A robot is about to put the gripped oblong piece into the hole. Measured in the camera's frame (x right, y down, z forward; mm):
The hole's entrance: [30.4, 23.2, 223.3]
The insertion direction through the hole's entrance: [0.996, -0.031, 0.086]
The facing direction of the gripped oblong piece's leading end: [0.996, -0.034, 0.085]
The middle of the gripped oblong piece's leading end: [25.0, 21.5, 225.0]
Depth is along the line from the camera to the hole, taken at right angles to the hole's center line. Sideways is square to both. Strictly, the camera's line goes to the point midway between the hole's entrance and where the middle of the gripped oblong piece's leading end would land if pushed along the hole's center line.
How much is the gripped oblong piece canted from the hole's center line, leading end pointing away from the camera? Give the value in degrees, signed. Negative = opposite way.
-0.1
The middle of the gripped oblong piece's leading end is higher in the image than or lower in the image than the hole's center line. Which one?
Higher
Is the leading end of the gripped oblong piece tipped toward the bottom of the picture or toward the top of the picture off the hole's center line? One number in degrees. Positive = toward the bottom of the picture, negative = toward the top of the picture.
-0.1
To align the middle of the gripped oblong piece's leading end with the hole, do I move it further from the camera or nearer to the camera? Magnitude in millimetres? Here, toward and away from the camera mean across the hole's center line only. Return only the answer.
Nearer, 2 mm
